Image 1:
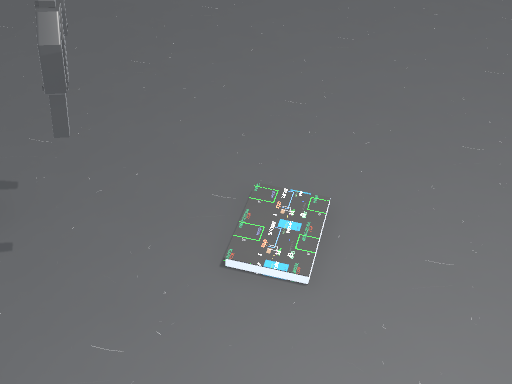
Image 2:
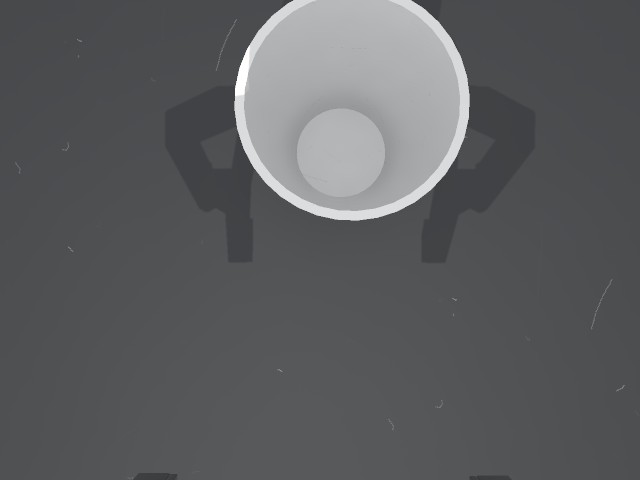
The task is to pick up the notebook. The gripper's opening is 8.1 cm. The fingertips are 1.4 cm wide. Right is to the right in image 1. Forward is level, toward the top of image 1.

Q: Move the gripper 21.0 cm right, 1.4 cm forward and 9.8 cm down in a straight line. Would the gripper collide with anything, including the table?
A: No
